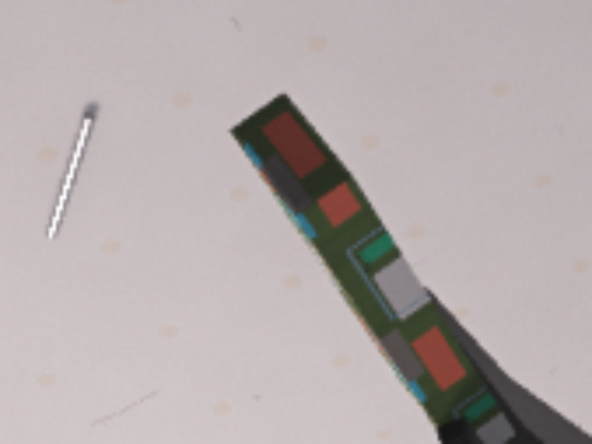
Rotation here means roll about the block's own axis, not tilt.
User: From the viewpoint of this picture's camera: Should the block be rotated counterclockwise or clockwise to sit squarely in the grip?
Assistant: clockwise

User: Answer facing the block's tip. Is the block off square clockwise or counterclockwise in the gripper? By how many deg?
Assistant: counterclockwise, 17°

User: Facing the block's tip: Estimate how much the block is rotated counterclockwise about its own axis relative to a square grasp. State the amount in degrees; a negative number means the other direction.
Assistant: 17
